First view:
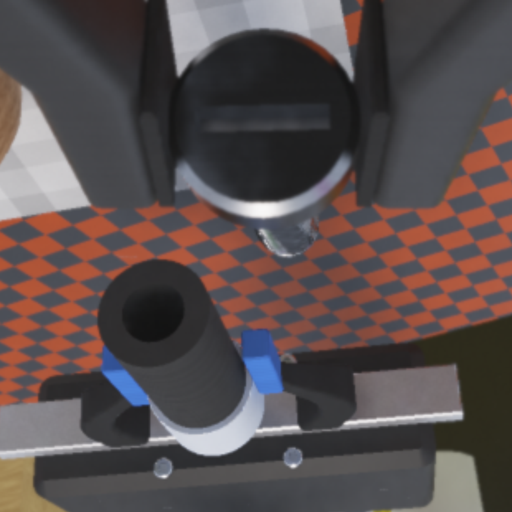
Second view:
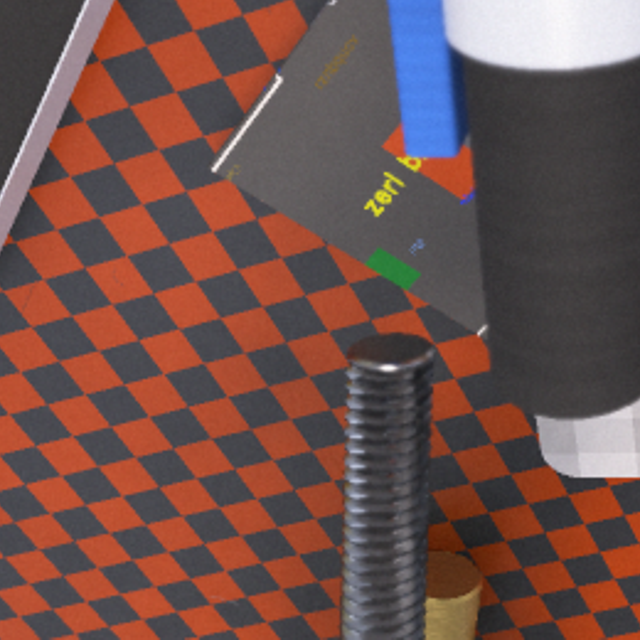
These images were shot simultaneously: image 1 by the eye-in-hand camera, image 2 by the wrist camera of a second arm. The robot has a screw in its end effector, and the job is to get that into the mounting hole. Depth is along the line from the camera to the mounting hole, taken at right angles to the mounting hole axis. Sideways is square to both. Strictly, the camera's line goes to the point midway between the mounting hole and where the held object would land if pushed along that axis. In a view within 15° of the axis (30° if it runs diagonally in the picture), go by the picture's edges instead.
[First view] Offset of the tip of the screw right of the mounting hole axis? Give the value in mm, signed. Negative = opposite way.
+29.8
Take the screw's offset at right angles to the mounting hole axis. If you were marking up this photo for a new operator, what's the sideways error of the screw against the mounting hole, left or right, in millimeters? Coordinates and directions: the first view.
Right, 29.8 mm
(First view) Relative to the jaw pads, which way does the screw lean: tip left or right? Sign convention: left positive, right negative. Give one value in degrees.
-3
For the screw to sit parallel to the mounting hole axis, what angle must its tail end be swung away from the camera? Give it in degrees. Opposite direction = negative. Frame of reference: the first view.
+16
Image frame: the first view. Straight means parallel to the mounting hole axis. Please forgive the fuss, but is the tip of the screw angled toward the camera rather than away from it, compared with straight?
No
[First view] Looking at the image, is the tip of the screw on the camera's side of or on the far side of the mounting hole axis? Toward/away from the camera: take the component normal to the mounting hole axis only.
Far side
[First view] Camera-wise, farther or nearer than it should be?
Farther
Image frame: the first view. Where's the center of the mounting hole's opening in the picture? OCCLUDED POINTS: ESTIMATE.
(153, 311)
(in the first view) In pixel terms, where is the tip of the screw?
(287, 226)
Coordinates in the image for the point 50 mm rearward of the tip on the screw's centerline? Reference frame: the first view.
(273, 163)
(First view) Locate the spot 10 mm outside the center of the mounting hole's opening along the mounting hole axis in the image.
(140, 292)
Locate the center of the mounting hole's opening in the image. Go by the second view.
(579, 357)
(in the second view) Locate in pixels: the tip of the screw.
(391, 347)
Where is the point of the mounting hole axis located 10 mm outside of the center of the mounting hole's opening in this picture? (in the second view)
(582, 420)
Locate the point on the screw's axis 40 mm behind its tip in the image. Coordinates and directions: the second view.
(383, 618)
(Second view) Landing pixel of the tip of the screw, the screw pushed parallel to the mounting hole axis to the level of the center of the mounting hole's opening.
(385, 302)
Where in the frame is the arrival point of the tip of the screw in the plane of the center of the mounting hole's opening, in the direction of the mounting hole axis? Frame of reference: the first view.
(292, 242)
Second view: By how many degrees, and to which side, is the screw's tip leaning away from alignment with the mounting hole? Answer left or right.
7 degrees, right
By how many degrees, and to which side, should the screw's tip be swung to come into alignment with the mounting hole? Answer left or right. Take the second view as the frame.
7 degrees, left
